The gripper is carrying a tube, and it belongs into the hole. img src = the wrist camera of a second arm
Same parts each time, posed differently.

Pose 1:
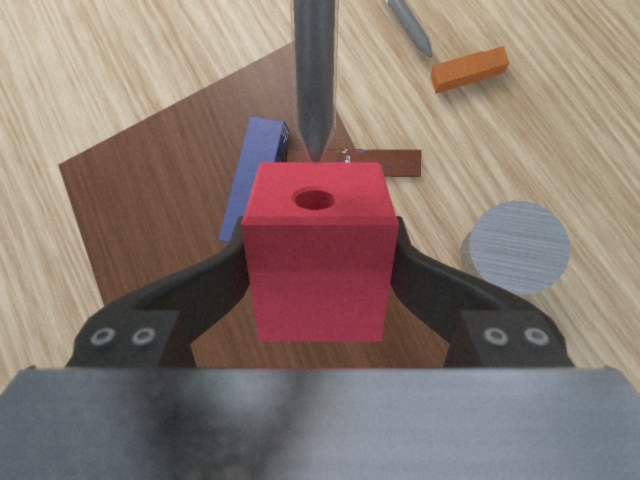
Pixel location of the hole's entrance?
(315, 197)

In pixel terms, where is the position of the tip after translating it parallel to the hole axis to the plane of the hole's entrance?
(315, 197)

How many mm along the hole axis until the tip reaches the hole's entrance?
12.0 mm

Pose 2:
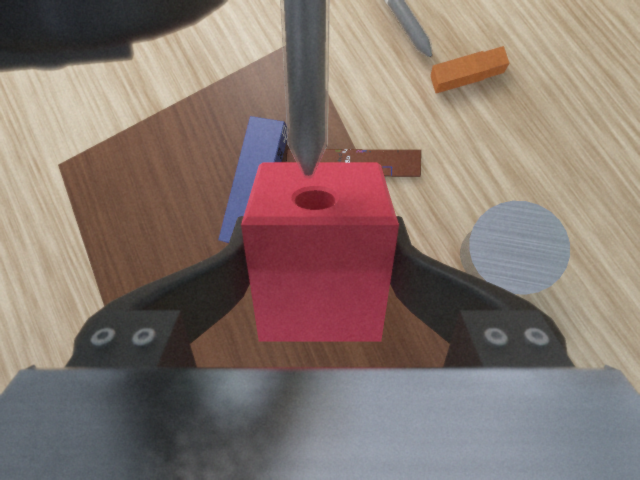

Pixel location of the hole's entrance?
(315, 197)

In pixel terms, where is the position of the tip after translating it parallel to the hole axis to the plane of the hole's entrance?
(308, 199)

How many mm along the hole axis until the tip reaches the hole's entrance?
8.2 mm

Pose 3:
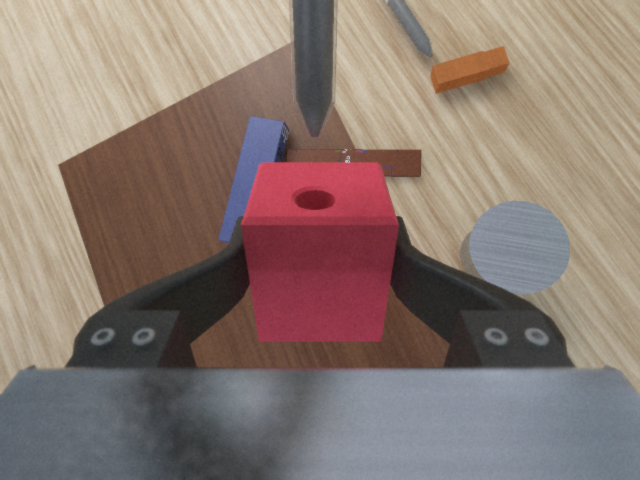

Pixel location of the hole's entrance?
(315, 197)

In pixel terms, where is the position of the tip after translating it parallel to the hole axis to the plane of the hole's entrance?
(315, 197)

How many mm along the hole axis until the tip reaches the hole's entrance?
19.5 mm

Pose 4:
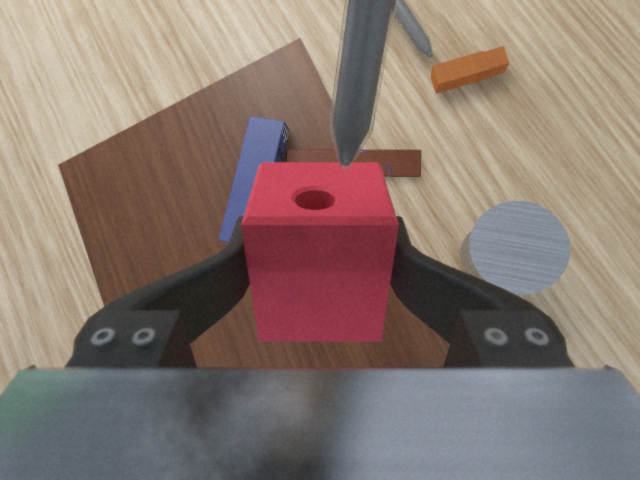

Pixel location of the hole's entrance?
(315, 197)

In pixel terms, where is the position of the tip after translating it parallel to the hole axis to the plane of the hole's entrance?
(342, 214)

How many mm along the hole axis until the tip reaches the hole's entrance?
15.2 mm

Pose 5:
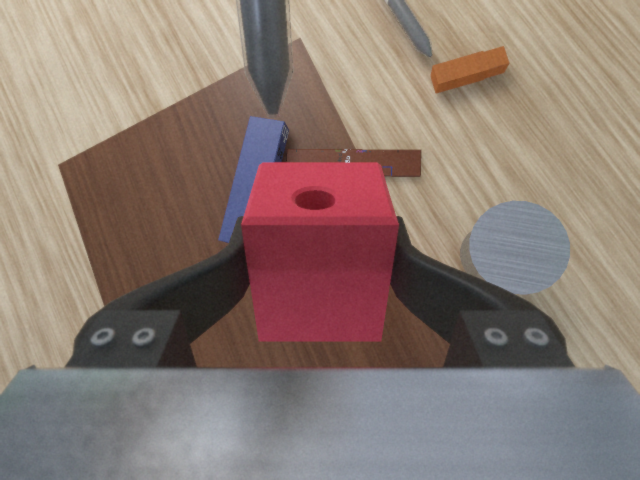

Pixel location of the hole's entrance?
(315, 197)

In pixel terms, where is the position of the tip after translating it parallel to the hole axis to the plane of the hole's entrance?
(280, 213)

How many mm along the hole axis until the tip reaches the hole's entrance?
28.9 mm

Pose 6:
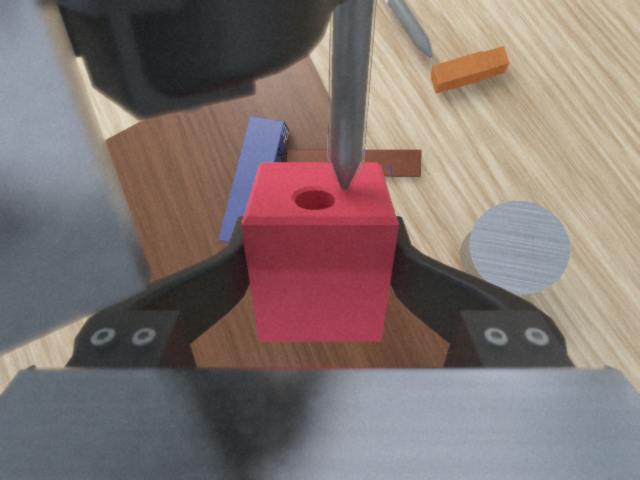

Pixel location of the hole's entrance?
(315, 197)

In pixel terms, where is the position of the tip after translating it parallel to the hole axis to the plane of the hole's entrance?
(344, 190)

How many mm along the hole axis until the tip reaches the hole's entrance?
0.2 mm

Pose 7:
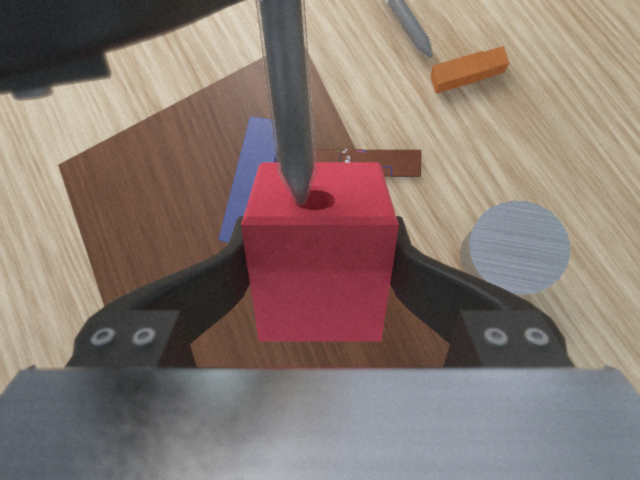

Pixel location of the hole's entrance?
(315, 197)

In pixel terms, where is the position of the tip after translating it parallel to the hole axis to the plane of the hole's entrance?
(300, 204)

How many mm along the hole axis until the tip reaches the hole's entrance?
0.3 mm

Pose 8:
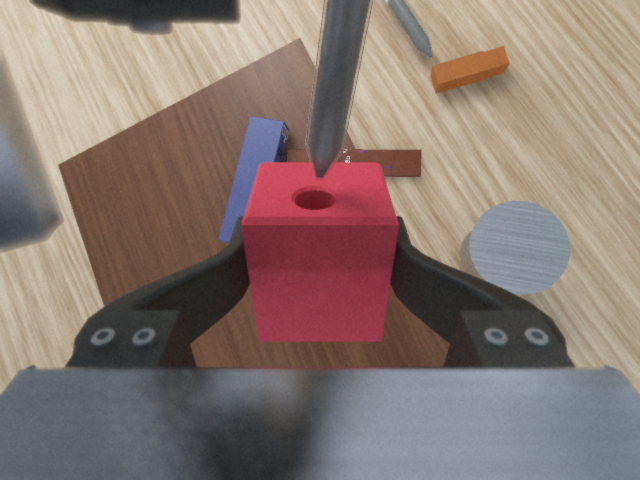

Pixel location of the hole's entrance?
(315, 197)

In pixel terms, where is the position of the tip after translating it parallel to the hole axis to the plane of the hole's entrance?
(319, 194)

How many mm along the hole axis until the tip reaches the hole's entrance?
5.9 mm
